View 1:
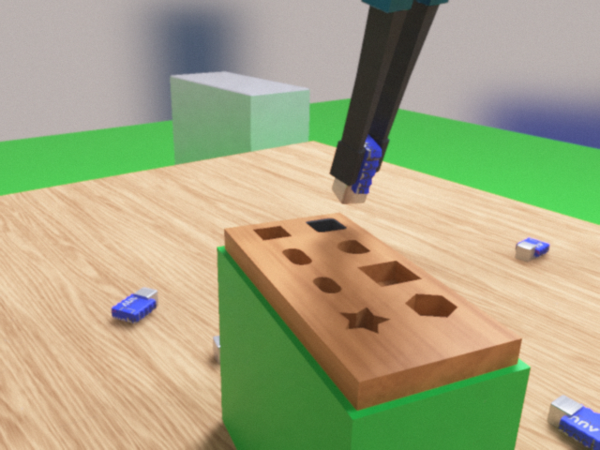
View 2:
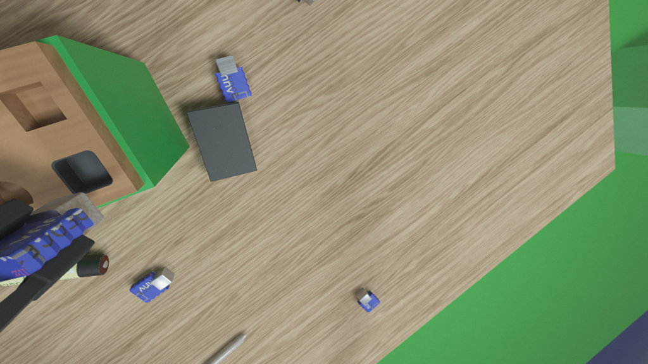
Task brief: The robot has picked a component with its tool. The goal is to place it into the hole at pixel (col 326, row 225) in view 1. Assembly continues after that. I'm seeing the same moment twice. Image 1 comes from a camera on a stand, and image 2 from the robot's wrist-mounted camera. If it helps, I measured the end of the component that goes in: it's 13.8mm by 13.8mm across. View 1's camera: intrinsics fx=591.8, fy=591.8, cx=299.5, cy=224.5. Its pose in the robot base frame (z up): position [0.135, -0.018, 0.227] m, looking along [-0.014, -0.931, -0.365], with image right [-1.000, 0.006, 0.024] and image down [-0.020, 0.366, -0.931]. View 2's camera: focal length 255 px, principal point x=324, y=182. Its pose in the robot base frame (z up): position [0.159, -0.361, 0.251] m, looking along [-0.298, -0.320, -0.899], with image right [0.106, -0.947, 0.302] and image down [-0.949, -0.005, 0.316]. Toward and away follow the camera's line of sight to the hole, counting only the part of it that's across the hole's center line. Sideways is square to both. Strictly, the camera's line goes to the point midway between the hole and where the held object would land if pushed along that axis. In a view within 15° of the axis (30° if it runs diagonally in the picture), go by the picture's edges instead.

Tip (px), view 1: x=347, y=196
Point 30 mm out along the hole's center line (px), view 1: x=328, y=167
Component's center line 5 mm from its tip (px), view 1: x=350, y=188
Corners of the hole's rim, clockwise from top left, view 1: x=305, y=221, x=332, y=217, x=347, y=228, x=318, y=232
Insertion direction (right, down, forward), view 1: [-0.02, 0.93, 0.37]
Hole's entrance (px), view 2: x=83, y=173
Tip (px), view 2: x=80, y=209
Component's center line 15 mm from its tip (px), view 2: x=46, y=233
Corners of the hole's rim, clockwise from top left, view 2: x=50, y=163, x=90, y=150, x=113, y=182, x=76, y=195
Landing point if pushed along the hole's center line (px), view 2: x=97, y=196
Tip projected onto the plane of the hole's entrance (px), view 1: x=346, y=222
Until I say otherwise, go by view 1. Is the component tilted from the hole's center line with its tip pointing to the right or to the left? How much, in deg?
12 degrees left
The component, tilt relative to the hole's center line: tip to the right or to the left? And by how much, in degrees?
12 degrees left
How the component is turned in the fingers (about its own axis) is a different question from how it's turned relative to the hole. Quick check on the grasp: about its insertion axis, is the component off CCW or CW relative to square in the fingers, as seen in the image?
CW
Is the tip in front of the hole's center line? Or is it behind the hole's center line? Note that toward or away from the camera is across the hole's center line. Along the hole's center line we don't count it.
Behind
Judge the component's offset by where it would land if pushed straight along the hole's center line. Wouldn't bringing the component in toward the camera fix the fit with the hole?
Yes
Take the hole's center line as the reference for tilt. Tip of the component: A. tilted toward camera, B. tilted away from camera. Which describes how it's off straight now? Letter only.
B
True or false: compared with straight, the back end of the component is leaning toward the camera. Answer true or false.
true
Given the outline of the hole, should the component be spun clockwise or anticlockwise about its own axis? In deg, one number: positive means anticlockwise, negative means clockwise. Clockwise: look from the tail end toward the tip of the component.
2
